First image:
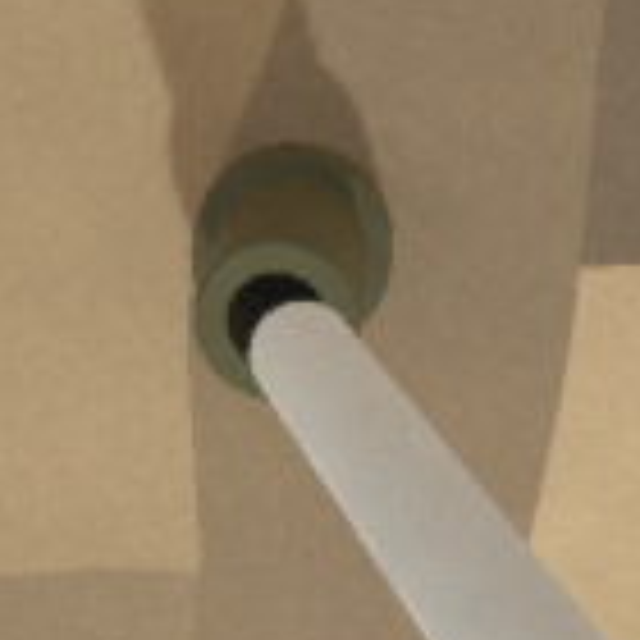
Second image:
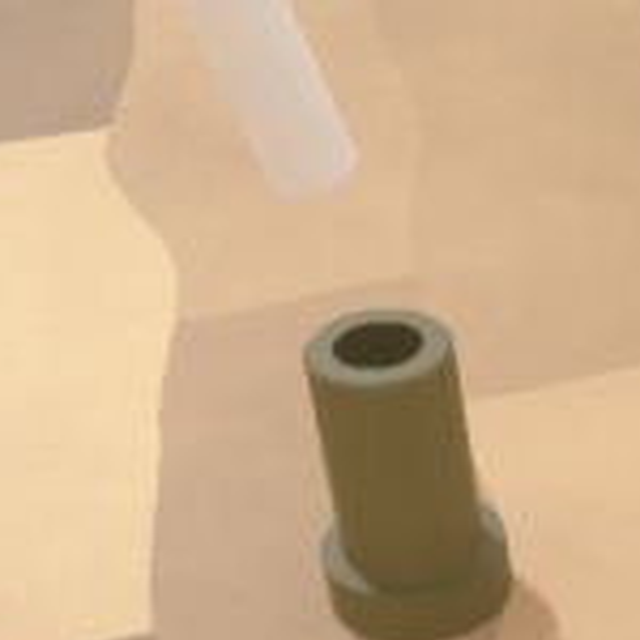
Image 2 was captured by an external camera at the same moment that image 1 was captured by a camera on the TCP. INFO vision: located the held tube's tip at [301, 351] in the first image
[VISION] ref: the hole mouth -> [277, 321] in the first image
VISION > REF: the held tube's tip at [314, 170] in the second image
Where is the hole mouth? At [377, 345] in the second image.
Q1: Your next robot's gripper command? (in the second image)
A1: Tilt the held tube's back end 13° right and 3° away from the camera, pivoting on its tip. Shift the held tube 2.6 mm right and 3.2 mm away from the camera. Then slide it straight in.
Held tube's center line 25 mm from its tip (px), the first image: [373, 449]
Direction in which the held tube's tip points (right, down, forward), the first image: [-0.24, -0.35, 0.91]
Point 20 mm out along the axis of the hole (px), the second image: [339, 134]
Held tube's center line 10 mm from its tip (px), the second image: [264, 64]
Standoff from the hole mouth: 18.7 mm
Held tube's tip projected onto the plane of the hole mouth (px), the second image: [351, 368]
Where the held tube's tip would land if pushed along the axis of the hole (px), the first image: [313, 285]
